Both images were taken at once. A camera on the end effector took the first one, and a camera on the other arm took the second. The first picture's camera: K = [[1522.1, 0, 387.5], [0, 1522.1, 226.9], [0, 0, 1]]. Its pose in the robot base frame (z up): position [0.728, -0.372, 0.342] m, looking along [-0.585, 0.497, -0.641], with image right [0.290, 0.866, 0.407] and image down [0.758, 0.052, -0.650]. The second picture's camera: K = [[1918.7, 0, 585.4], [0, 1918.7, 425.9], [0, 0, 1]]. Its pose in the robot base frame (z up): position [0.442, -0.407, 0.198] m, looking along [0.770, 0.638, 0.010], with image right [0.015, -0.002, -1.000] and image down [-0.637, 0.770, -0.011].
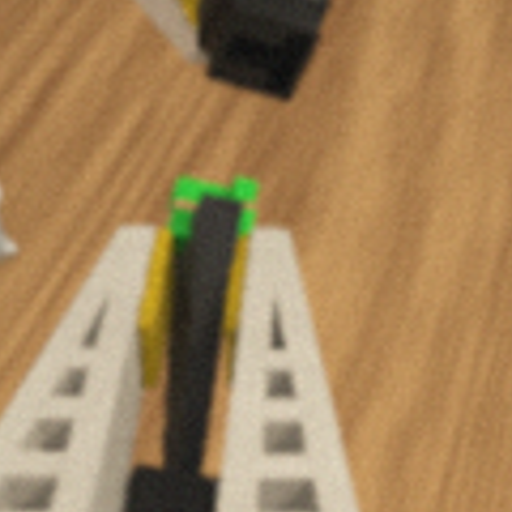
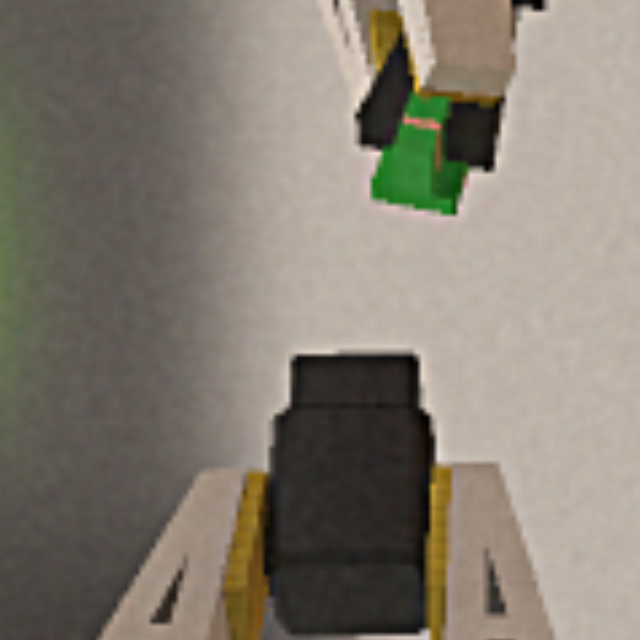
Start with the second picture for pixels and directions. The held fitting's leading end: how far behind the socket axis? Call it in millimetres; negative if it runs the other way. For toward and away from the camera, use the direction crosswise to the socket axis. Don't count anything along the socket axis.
-5.3
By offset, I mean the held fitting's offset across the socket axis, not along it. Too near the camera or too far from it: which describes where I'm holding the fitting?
Too near the camera.
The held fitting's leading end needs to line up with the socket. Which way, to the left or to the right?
left
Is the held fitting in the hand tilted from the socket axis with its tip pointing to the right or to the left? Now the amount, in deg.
left, 14°
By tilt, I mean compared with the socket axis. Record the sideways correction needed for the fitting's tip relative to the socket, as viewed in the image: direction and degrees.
Right, 14°
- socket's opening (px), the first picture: [263, 56]
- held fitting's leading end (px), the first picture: [211, 192]
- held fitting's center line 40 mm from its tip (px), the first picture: [179, 499]
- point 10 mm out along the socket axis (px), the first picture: [263, 103]
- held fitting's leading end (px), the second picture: [412, 180]
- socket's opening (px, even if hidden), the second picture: [359, 390]
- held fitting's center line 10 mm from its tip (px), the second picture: [435, 112]
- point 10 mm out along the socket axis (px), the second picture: [362, 310]
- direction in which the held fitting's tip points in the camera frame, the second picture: [-0.20, 0.80, -0.57]
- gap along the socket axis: 23.2 mm
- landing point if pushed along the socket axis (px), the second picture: [409, 359]
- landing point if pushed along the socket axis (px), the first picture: [214, 76]
